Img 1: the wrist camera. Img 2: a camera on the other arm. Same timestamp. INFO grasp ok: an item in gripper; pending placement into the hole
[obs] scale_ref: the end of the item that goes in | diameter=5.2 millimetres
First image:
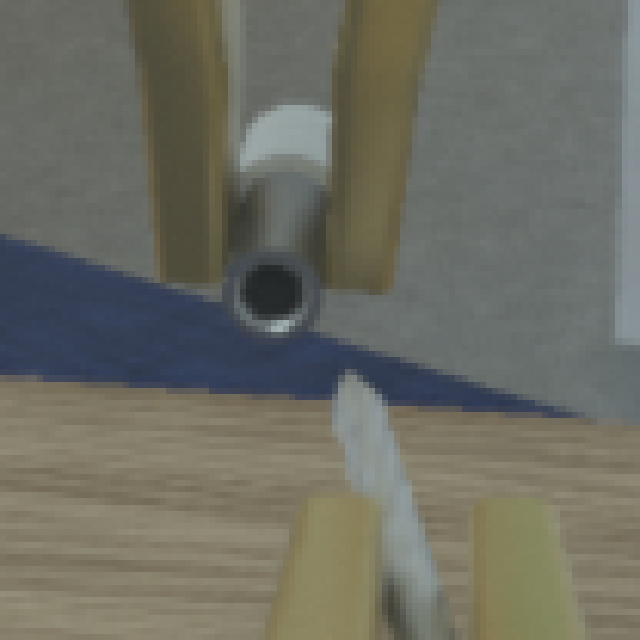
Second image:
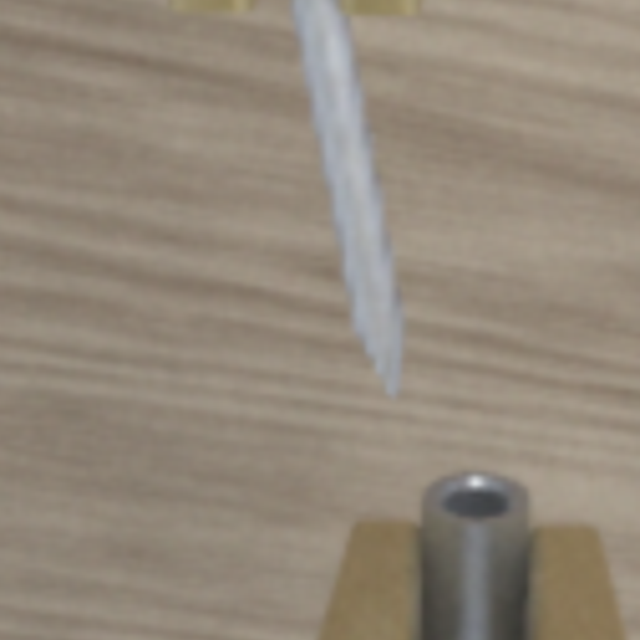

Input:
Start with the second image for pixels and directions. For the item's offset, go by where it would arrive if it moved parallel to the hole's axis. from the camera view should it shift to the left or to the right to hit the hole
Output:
to the right

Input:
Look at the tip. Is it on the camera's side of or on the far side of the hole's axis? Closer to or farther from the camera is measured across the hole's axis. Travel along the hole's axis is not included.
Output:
Far side

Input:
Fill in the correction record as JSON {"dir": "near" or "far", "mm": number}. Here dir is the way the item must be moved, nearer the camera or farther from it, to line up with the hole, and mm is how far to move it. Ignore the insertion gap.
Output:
{"dir": "near", "mm": 4.6}

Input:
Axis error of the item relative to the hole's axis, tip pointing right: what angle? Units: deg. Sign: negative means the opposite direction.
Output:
10

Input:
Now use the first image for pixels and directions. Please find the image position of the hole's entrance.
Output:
[271, 296]

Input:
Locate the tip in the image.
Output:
[347, 374]

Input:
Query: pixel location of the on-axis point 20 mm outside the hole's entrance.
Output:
[256, 379]

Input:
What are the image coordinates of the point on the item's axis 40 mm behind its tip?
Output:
[408, 583]

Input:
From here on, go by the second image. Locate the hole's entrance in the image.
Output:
[476, 497]

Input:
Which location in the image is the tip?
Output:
[393, 395]

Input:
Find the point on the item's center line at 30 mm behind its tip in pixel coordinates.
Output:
[338, 106]

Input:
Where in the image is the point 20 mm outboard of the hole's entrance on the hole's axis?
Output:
[481, 314]

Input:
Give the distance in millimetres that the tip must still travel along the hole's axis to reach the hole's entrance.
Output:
9.0 mm

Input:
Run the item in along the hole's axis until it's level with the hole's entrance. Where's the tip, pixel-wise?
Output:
[393, 474]

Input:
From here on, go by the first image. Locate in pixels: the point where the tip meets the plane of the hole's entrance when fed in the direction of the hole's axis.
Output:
[351, 337]
